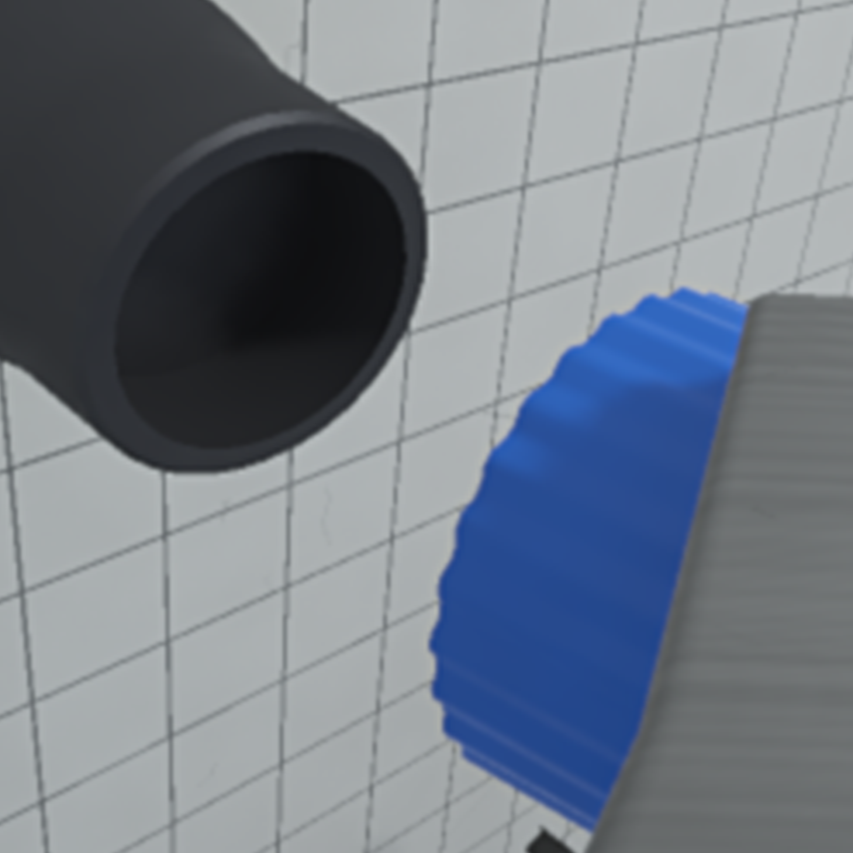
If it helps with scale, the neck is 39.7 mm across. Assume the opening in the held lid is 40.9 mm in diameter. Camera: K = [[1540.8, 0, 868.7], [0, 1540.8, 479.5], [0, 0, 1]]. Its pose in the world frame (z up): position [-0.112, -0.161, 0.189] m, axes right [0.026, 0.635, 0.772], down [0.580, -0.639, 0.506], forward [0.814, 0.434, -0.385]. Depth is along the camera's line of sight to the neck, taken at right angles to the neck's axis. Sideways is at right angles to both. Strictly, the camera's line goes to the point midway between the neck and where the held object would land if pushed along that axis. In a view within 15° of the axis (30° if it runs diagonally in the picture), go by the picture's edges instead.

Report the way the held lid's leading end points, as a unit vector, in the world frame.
[0.06, -0.14, -0.99]
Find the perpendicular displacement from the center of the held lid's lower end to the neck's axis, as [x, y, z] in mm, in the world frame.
[-0.9, -2.2, 0.0]
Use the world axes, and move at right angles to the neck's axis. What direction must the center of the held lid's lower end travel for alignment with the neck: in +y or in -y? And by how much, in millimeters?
2.2 mm -y
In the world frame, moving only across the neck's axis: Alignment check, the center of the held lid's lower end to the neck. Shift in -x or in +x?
-x
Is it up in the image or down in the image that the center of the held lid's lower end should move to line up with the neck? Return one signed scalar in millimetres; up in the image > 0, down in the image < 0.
-1.8
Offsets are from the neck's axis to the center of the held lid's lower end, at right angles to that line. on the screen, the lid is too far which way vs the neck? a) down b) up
b
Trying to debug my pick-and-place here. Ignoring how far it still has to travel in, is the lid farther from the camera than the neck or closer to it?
Farther
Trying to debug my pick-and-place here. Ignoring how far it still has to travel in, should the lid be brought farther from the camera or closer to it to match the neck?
Closer
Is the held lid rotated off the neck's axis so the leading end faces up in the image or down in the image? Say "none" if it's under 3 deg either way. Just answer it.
down
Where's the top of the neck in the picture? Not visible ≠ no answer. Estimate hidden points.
(272, 305)
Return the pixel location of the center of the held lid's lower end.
(617, 535)
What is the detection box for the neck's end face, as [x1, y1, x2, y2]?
[86, 122, 427, 472]
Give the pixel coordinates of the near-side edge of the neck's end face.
(141, 210)
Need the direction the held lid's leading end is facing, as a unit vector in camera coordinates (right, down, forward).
[-0.85, -0.37, 0.37]
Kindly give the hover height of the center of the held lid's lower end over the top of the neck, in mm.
45.3
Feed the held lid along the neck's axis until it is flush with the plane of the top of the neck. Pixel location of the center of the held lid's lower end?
(293, 298)
